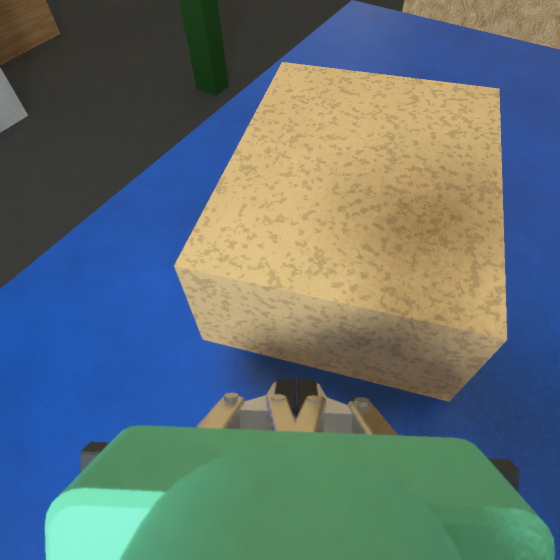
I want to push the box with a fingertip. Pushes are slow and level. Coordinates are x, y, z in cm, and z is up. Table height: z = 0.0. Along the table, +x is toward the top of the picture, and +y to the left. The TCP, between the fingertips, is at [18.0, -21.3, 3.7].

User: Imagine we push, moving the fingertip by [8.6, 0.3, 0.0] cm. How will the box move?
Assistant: It slides, and turns clockwise by about 15° (seen from above).

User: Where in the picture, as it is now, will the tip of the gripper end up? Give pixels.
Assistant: [285, 230]

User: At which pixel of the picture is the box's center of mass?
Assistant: [355, 210]

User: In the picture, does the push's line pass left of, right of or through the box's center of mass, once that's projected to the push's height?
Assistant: Left of it
